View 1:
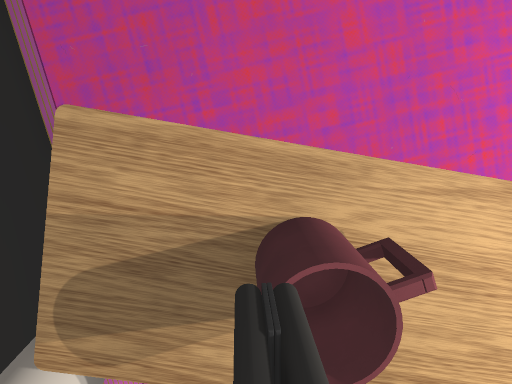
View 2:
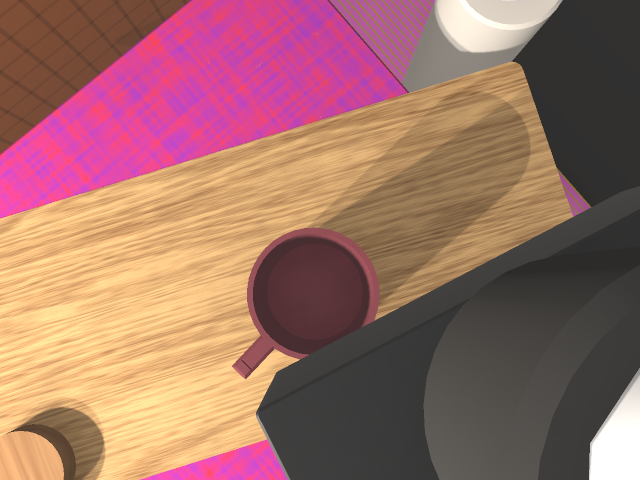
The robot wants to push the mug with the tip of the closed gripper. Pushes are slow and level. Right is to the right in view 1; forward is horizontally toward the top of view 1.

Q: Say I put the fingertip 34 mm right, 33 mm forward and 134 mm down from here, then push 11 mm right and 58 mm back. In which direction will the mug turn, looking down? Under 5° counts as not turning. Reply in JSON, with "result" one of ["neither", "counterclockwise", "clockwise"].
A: {"result": "neither"}
